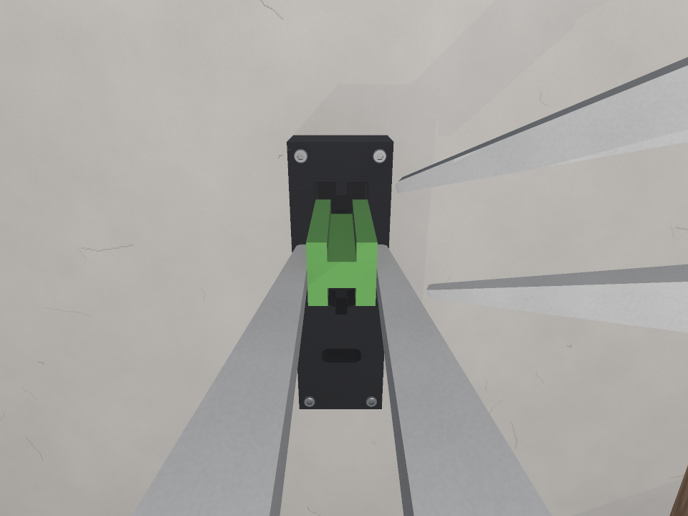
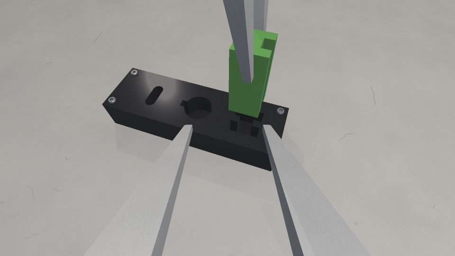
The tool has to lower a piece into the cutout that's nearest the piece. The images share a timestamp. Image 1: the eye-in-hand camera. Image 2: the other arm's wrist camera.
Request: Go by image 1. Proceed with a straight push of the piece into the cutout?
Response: Yes. It's lined up and straight, so slide it straight in.
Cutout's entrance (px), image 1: (341, 208)
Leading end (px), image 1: (341, 224)
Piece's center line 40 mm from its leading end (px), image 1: (341, 266)
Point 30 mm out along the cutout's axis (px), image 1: (341, 231)
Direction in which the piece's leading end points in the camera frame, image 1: [0.00, -0.37, 0.93]
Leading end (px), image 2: (247, 102)
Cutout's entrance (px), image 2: (245, 120)
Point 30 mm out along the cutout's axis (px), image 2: (249, 92)
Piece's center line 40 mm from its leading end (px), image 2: (253, 51)
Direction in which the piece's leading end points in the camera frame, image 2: [0.00, 0.55, 0.83]
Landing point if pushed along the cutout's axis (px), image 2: (245, 120)
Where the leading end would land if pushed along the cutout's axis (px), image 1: (341, 209)
